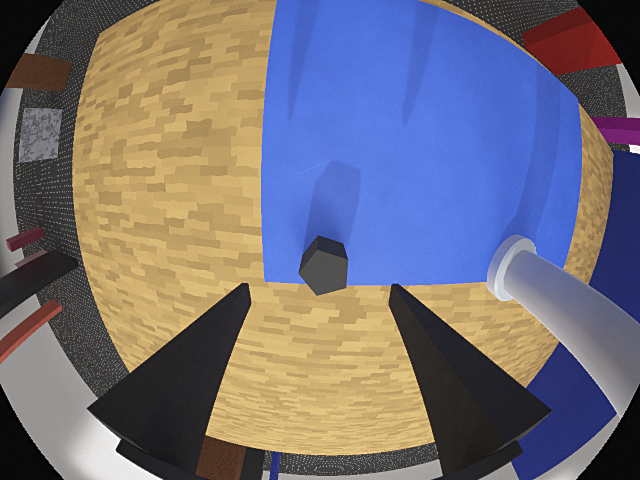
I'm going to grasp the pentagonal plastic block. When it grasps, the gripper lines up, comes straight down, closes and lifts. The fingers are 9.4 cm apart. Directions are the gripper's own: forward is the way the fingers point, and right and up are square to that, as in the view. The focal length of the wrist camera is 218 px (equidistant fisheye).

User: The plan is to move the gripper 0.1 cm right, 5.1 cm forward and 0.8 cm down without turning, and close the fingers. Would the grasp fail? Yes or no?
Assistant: No
